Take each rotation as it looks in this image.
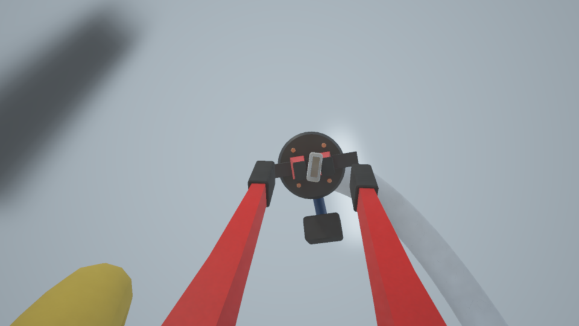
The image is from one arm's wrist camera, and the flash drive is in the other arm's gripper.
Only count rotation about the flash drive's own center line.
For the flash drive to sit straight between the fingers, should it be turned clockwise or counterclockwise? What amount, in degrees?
17 degrees counterclockwise

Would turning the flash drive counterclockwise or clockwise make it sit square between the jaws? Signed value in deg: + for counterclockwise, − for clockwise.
17
